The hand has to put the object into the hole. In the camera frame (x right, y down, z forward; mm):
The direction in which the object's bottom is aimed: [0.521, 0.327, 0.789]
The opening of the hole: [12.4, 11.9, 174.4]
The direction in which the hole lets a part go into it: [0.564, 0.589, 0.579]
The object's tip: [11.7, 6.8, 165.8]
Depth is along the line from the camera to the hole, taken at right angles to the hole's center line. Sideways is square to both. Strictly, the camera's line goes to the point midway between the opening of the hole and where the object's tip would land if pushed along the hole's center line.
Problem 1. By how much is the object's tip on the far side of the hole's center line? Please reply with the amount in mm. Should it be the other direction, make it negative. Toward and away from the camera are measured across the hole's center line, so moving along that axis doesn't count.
-5

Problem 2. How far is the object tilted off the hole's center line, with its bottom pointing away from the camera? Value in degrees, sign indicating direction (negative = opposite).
18

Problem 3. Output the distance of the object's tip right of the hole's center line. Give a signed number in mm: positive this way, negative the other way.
3
